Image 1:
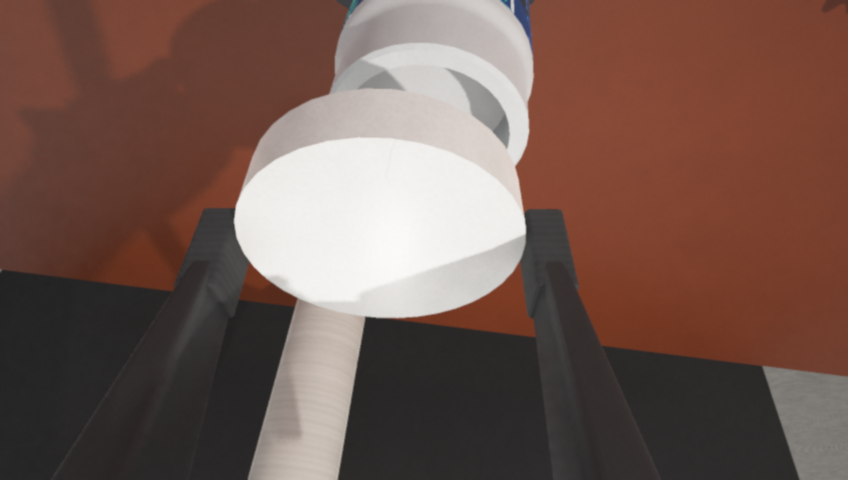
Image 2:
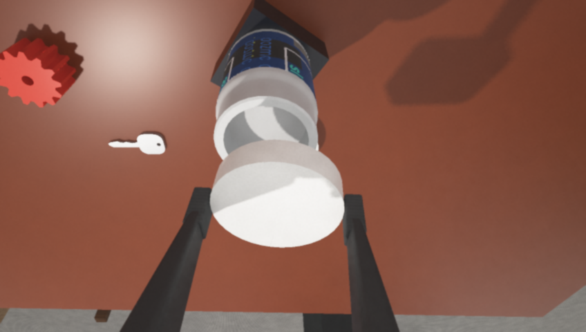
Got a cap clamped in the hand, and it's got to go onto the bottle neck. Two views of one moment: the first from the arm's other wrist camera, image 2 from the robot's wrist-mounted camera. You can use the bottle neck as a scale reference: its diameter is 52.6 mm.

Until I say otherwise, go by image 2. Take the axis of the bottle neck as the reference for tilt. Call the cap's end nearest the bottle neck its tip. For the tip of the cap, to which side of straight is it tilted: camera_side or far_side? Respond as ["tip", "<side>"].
["tip", "camera_side"]

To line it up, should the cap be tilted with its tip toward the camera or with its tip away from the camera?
Tilt it 2.4° with its tip away from the camera.

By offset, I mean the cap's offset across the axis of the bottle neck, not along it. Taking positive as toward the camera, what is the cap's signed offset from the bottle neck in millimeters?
-5.1 mm

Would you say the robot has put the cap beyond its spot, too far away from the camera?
Yes

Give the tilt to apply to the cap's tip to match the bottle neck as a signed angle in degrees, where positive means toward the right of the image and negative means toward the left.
-4.6°

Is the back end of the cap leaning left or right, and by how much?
Left, 4.6°

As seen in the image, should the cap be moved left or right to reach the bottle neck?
Left

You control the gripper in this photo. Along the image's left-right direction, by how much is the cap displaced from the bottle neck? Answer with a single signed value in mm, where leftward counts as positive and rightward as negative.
-6.4 mm
